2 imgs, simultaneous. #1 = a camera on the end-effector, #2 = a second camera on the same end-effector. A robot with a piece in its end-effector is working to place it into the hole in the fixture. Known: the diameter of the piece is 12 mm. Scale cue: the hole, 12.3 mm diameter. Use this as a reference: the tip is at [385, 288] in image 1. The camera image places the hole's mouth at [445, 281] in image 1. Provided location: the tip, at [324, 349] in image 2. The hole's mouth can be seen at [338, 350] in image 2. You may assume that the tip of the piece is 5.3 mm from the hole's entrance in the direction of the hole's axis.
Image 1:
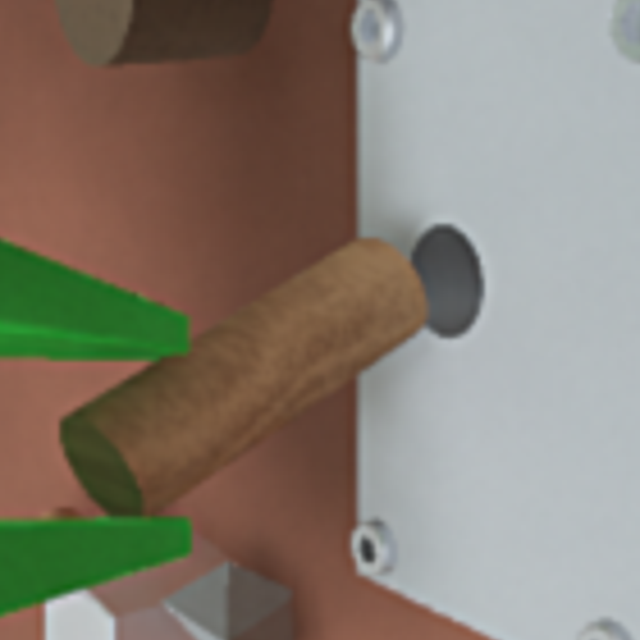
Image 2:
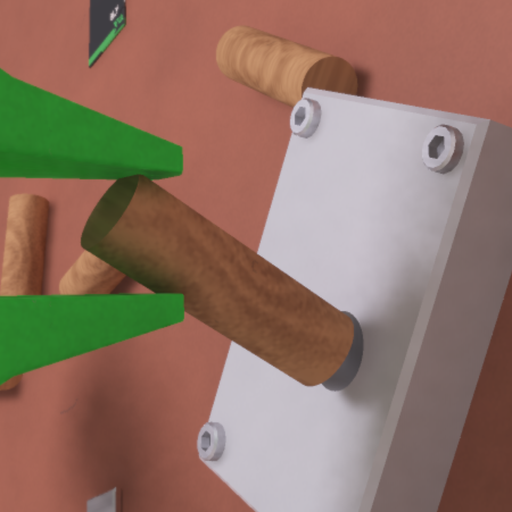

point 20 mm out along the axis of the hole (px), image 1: [289, 300]
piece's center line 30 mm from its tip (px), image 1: [170, 426]
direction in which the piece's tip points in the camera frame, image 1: [0.66, -0.51, 0.56]
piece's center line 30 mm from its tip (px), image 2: [161, 242]
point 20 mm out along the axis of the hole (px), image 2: [225, 333]
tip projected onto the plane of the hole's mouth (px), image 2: [352, 354]
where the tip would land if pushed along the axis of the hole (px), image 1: [422, 284]

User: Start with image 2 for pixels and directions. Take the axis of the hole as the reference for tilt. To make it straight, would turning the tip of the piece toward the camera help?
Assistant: No

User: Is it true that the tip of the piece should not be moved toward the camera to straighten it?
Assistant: Yes

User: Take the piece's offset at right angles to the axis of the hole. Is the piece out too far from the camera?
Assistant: No

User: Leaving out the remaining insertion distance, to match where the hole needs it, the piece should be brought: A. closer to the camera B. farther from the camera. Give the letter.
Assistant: B

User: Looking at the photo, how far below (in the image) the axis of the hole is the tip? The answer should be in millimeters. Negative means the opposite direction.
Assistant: 0.1

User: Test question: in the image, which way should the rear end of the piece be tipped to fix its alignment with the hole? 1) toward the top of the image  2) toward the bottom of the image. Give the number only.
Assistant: 2

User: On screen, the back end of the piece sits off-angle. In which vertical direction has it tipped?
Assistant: Up

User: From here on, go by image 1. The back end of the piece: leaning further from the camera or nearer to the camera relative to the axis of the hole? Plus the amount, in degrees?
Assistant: nearer, 2°

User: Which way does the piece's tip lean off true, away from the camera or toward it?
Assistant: Away
